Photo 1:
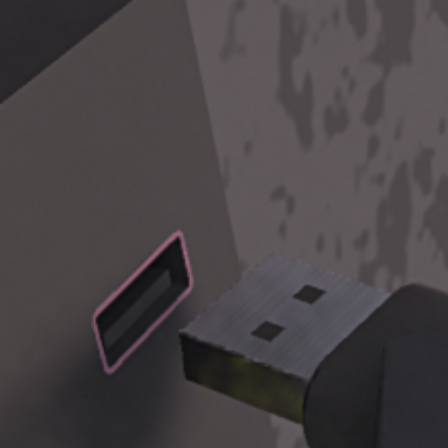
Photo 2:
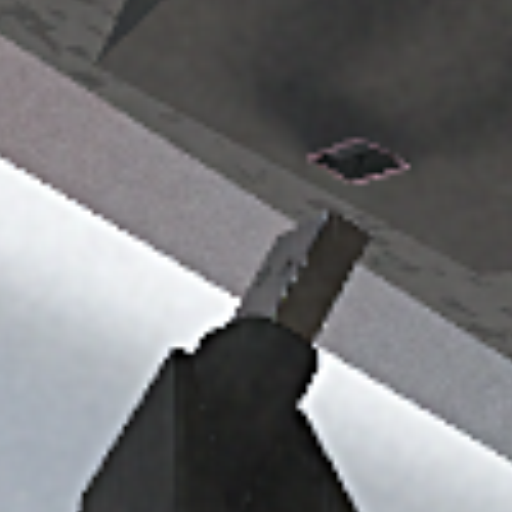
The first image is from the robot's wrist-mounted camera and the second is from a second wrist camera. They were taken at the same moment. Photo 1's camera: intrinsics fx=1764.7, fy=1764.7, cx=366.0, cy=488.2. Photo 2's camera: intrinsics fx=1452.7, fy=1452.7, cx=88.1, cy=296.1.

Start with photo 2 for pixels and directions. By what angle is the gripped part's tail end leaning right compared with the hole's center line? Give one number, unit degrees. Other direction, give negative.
-4
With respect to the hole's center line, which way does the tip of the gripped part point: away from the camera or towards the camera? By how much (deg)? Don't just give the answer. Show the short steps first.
If it were straight, the gripped part would be seen about 76° from end-on
It's seen about 67° from end-on
Its tail end leans 76 - 67 = 9° towards the camera, so its tip points away from the camera
So: 9° away
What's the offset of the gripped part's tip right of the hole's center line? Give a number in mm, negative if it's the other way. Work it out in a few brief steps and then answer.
Tip at (324, 235), hole at (357, 161)
Gap along the axis ≈ 7.6 mm
Pushed straight in, it lands at (357, 162)
Its miss has a component of 0.5 px right
Scale that way ≈ 10.98 px/mm
Offset = 0.5 / 10.98 = 0.0 mm
So: 0.0
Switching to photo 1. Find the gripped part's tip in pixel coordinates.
(228, 314)
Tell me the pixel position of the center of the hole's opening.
(144, 300)
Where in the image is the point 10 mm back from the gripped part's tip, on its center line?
(339, 355)
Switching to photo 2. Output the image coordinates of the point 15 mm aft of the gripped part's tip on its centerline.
(246, 372)
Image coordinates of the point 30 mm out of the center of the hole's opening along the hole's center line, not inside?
(221, 458)
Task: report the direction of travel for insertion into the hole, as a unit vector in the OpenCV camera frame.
[0.43, -0.89, 0.14]
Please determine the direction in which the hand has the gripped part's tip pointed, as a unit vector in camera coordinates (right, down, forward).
[0.50, -0.82, 0.27]
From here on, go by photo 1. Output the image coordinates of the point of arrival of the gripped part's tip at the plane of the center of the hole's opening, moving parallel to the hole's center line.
(143, 300)
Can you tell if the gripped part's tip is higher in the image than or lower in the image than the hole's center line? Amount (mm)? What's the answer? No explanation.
0.0 mm
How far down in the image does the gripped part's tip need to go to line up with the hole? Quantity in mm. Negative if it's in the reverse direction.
0.0
